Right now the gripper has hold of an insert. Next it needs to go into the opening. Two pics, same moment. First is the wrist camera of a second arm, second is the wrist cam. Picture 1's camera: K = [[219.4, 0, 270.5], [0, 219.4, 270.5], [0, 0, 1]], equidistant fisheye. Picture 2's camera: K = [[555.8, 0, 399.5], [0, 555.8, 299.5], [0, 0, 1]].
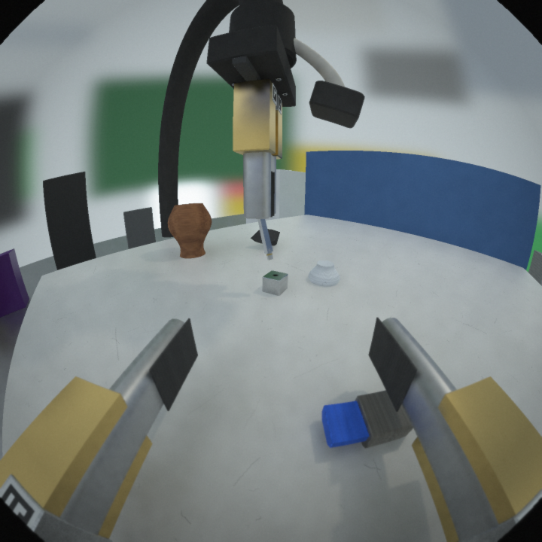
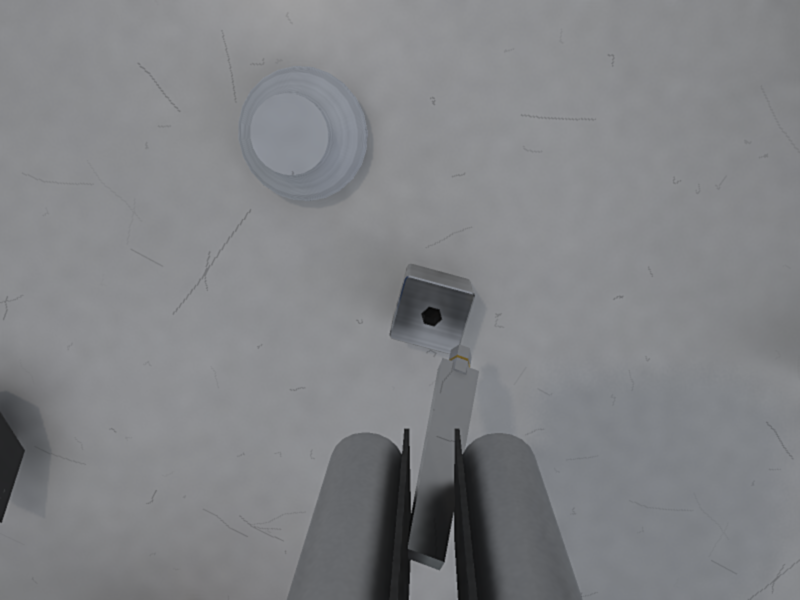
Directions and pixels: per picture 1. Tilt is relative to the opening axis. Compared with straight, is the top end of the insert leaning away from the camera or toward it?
Away
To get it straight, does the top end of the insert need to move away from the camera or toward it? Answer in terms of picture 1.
Toward
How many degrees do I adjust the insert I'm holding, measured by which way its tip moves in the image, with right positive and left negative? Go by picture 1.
-13°
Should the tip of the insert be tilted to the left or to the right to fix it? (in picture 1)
The tip should be tilted to the left.
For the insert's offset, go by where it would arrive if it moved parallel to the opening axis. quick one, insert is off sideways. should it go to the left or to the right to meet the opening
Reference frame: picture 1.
to the right
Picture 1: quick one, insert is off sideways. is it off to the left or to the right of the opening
to the left
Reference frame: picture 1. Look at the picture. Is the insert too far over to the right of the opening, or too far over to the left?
left
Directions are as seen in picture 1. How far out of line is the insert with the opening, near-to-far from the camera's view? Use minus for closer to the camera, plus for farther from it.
-6.4 mm
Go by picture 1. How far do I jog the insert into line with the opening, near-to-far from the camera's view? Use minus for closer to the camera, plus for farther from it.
+6.4 mm
